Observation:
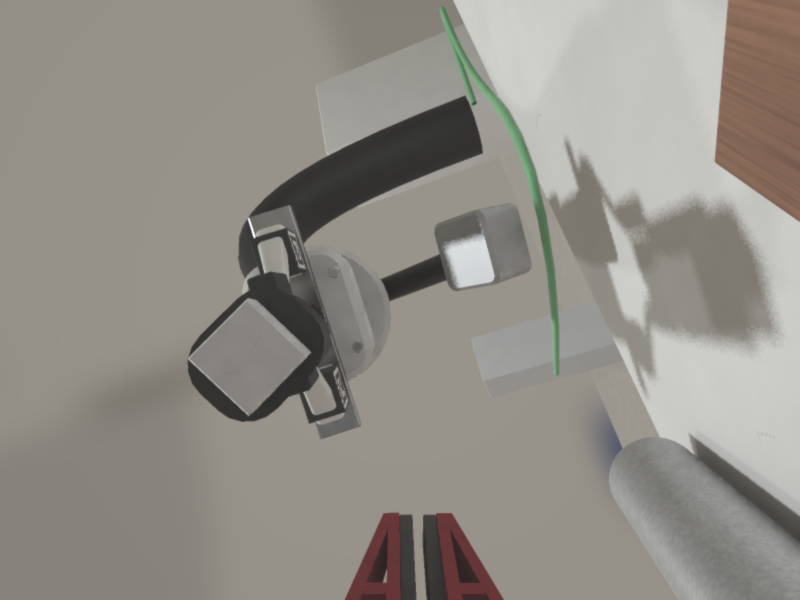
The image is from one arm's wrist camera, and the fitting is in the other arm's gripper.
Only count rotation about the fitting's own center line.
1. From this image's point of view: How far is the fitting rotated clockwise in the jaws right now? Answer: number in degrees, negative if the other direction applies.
-28
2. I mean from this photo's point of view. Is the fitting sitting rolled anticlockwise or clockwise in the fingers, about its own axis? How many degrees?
28° anticlockwise
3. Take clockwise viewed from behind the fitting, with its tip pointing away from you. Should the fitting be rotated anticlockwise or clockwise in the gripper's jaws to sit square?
Anticlockwise
